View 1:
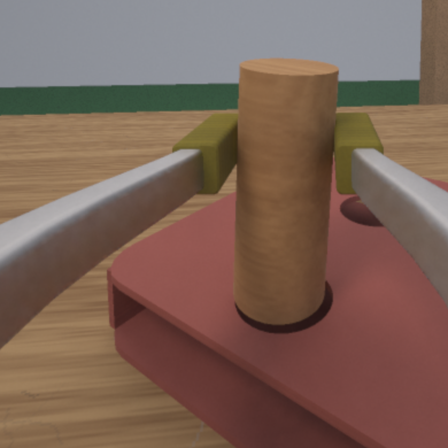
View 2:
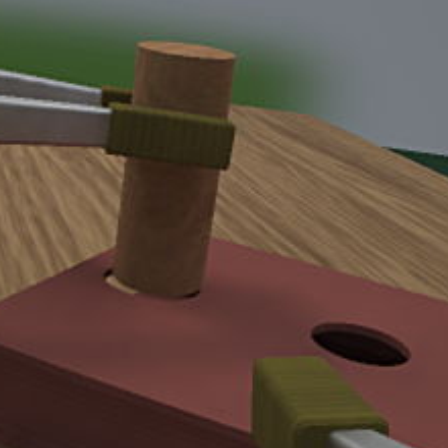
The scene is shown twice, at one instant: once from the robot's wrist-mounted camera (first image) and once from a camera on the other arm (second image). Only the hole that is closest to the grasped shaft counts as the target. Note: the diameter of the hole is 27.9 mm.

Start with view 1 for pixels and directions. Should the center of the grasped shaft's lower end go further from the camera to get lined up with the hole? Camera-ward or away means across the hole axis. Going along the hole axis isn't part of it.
no
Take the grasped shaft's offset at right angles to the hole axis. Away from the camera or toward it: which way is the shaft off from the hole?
away
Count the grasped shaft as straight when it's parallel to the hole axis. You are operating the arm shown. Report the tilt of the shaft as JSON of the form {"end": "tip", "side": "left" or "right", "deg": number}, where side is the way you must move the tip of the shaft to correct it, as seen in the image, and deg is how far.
{"end": "tip", "side": "right", "deg": 3}
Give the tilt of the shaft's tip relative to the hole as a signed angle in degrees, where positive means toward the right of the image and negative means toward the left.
-3°
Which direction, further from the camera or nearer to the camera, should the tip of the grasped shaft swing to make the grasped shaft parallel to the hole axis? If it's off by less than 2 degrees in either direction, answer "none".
nearer
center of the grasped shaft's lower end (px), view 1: (279, 288)
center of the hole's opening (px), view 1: (284, 295)
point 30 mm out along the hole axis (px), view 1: (283, 194)
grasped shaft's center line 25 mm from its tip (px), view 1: (283, 207)
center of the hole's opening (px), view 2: (152, 281)
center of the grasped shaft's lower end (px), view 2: (157, 276)
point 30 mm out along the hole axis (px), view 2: (169, 179)
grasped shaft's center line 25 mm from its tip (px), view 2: (168, 193)
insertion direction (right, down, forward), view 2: [-0.13, 0.95, 0.29]
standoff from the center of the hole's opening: 1.0 mm
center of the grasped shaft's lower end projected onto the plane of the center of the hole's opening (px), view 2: (157, 280)
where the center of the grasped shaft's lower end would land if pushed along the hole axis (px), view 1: (279, 291)
